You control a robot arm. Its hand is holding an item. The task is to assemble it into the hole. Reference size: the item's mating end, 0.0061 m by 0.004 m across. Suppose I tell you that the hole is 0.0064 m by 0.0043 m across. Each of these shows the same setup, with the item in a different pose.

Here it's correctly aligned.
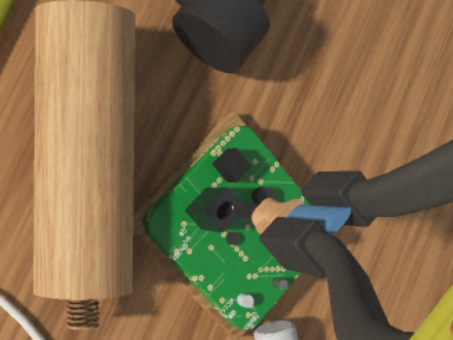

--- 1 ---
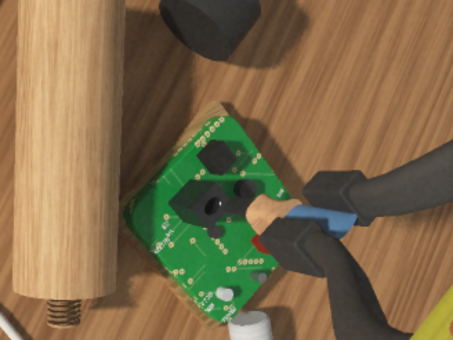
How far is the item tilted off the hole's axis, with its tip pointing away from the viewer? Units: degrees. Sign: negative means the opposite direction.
0.0
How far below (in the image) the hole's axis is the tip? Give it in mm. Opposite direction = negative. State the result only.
-1
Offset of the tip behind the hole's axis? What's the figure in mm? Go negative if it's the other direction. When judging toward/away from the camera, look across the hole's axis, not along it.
0
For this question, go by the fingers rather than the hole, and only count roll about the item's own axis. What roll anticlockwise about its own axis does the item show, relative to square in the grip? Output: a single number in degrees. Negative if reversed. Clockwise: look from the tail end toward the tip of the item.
-0.1
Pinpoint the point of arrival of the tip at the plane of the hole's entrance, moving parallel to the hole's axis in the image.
(214, 201)
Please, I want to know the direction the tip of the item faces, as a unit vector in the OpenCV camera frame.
[-0.52, -0.13, 0.84]
